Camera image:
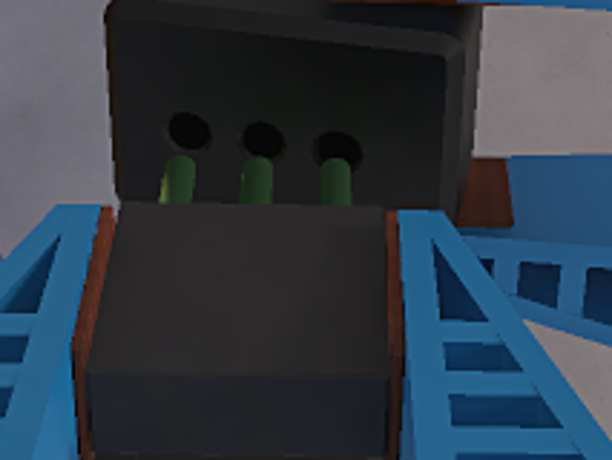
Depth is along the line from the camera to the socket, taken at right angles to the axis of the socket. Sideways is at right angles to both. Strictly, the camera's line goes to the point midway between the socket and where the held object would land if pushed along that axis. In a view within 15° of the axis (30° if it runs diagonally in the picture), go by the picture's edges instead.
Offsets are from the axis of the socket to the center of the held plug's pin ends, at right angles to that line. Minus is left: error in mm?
0.8 mm
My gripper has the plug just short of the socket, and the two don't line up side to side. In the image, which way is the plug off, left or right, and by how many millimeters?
Right, 0.8 mm
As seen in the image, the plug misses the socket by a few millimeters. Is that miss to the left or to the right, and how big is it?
To the right, 0.8 mm
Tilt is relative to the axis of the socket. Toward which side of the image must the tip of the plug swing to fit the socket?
Right
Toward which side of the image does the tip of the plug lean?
Left
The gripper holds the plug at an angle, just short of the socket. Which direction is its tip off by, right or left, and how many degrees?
Left, 10.4 degrees
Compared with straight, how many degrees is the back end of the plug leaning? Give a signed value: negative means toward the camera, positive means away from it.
-5.5°
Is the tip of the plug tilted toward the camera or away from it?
away
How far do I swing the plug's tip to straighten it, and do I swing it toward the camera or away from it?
5.5°, toward the camera
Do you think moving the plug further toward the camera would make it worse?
No
